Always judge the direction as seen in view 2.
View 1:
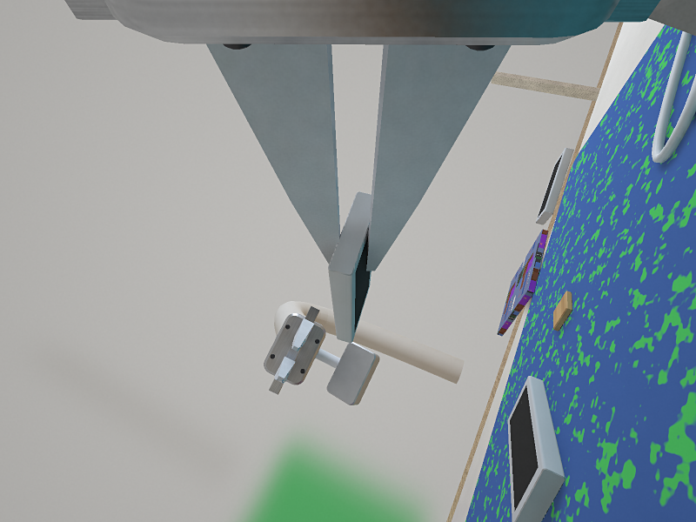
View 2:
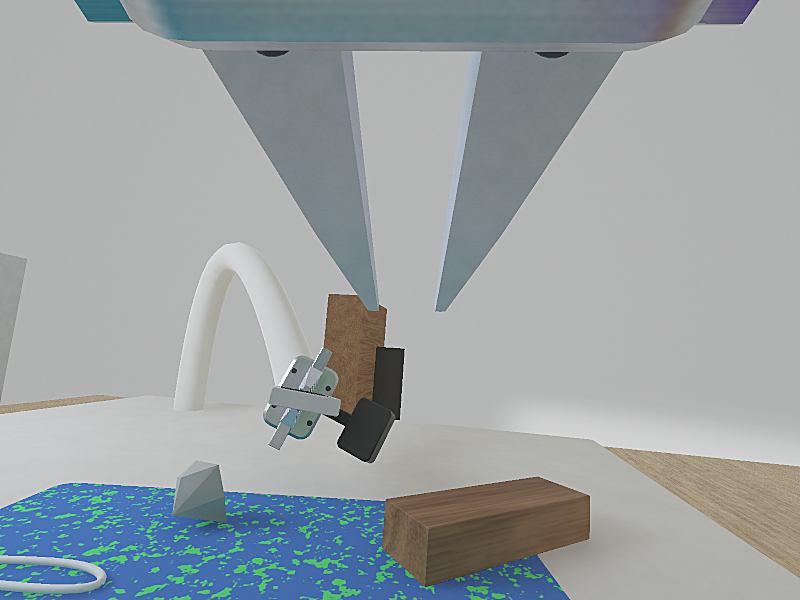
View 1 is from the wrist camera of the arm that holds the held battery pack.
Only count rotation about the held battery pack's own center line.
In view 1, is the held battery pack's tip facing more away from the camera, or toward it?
away
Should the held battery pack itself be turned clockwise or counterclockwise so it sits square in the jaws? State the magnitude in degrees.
clockwise, 16 degrees
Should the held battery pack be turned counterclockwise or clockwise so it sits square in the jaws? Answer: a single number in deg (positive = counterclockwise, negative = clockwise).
-16
